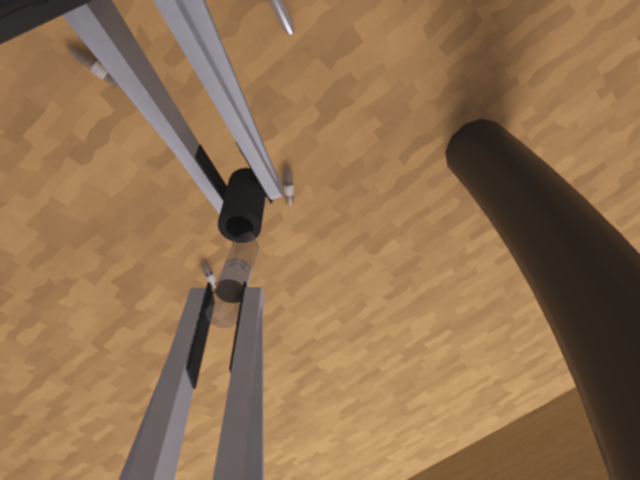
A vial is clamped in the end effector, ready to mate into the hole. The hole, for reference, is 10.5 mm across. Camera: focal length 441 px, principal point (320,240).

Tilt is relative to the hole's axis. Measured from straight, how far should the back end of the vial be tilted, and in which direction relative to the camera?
6°, away from the camera

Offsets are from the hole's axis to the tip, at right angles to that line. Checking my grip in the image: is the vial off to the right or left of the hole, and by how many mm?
Right, 4.4 mm

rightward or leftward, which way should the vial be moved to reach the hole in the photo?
leftward

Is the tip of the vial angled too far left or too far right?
Too far right

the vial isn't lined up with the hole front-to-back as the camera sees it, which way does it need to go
forward, toward the camera
